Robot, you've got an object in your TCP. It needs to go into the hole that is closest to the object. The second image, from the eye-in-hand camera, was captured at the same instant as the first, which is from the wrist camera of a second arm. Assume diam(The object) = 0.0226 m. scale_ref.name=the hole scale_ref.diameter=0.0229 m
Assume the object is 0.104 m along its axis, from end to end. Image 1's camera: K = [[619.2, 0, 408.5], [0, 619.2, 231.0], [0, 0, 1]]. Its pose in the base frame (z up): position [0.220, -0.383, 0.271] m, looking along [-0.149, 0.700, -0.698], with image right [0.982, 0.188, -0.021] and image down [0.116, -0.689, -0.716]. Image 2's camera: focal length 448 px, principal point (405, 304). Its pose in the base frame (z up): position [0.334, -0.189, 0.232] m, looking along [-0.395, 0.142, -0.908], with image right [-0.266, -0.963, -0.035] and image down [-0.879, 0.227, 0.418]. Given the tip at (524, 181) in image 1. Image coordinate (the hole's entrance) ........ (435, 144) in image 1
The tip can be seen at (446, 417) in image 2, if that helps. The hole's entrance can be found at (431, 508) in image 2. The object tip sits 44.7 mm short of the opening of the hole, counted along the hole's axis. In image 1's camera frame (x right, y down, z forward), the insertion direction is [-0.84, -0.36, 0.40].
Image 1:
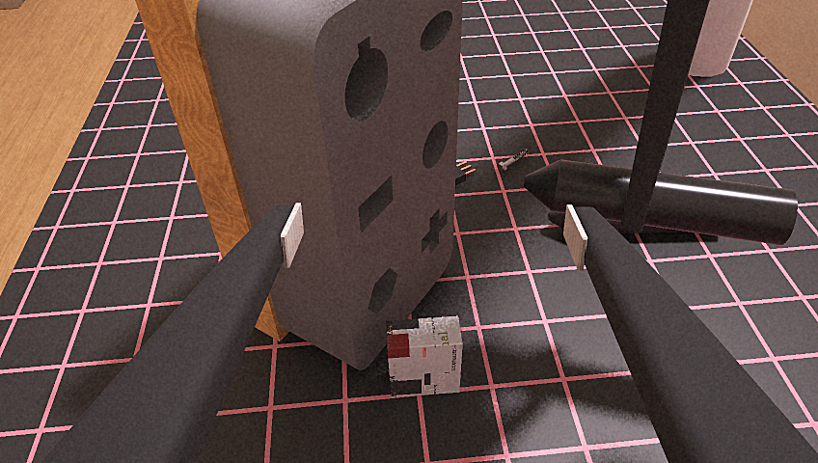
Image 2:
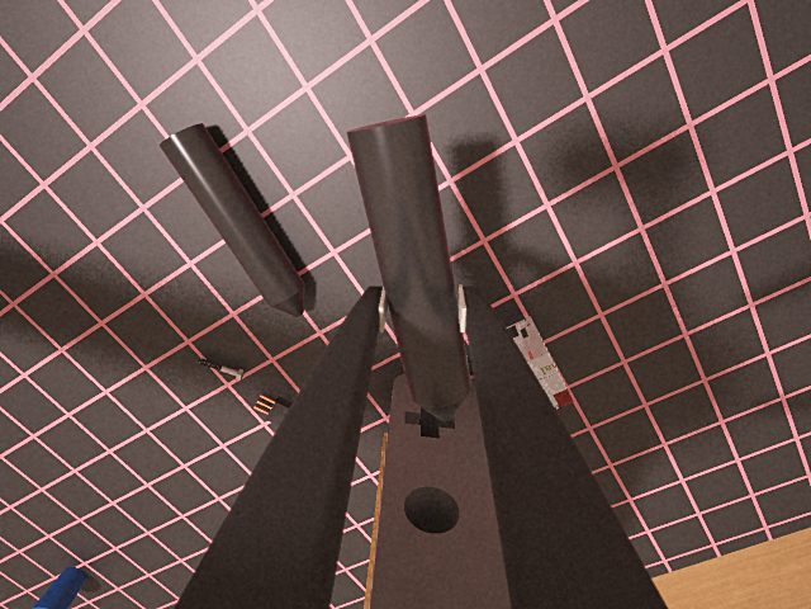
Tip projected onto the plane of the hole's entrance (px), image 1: (436, 149)
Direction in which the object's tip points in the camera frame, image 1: [-0.97, -0.16, 0.21]
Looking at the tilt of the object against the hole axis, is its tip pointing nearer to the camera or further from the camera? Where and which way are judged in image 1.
Nearer
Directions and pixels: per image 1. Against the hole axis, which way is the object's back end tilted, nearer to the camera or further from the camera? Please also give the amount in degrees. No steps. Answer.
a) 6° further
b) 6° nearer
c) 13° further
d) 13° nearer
c
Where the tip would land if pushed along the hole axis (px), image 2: (430, 502)
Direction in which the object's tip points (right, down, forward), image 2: [0.20, 0.89, 0.41]
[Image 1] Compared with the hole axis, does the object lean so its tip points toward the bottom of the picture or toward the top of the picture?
Down
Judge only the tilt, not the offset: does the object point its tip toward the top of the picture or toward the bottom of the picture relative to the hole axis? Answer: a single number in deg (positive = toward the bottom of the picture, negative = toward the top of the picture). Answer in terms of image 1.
12
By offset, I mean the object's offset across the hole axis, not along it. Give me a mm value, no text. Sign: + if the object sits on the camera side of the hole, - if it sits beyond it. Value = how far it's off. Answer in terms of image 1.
-2.4
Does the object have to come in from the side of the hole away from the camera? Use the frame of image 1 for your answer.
Yes
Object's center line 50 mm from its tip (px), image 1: (644, 197)
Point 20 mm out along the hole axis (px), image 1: (473, 158)
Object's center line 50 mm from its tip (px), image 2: (421, 297)
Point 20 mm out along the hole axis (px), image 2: (438, 472)
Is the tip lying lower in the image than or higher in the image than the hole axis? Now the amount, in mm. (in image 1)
Lower, 1.8 mm
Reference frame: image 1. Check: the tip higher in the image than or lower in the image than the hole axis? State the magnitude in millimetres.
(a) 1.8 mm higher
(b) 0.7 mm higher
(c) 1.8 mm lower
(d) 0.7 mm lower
c
